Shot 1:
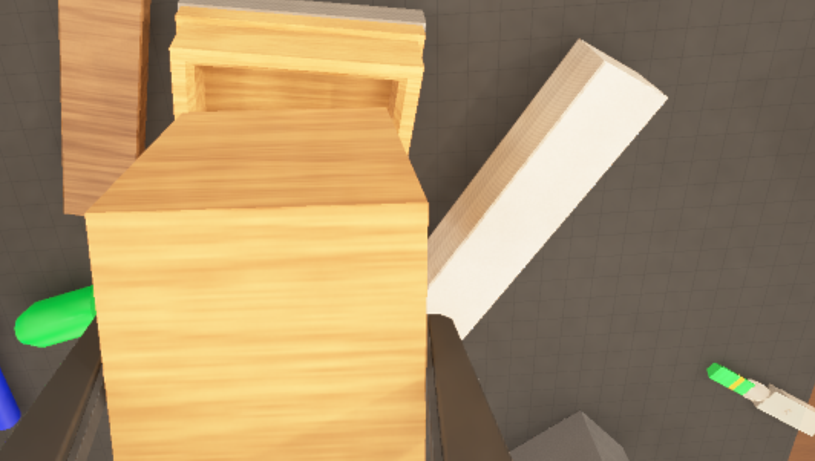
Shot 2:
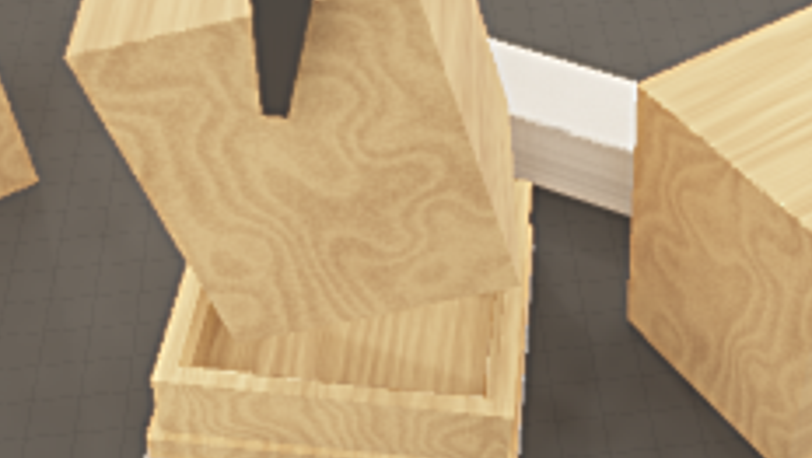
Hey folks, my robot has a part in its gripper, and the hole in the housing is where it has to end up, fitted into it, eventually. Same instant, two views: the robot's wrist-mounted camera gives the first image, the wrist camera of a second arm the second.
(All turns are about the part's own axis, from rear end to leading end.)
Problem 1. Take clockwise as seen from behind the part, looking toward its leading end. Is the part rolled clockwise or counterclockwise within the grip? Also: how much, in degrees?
1° counterclockwise
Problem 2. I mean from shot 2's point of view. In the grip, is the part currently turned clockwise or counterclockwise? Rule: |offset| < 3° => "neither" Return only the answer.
neither
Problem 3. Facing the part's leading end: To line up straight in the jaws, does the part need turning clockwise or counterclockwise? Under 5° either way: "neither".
neither
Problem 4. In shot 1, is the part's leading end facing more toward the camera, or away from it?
Away
